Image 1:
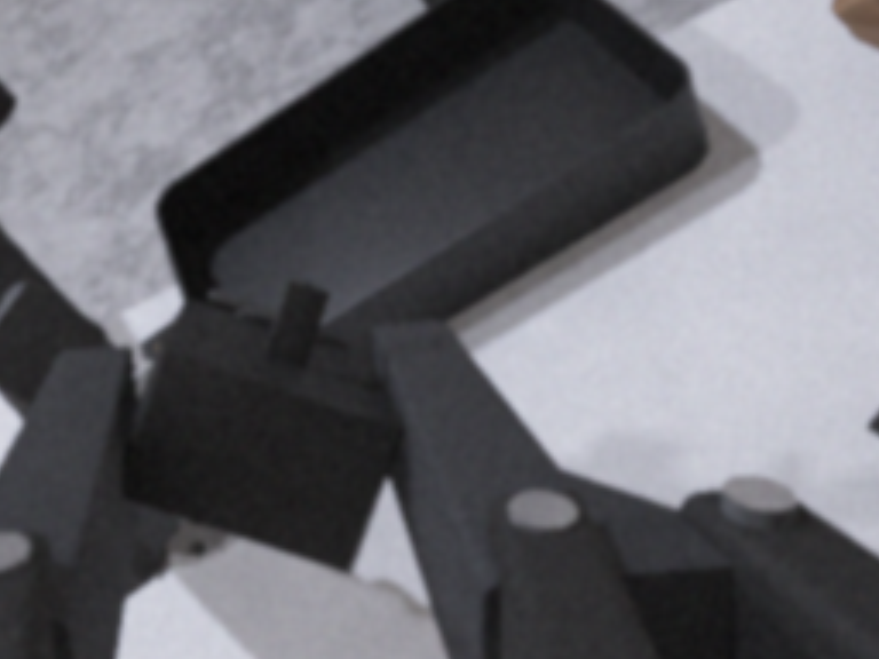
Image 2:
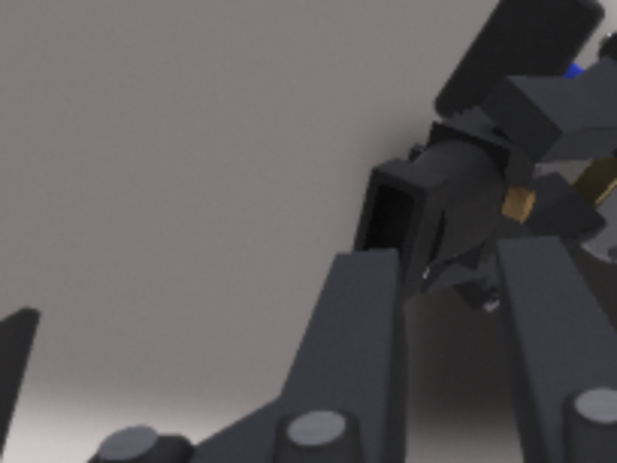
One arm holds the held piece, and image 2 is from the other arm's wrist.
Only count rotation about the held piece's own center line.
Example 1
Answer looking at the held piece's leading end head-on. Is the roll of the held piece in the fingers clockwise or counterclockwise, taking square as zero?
counterclockwise

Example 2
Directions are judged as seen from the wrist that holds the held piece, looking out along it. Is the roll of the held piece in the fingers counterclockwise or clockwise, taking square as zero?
clockwise
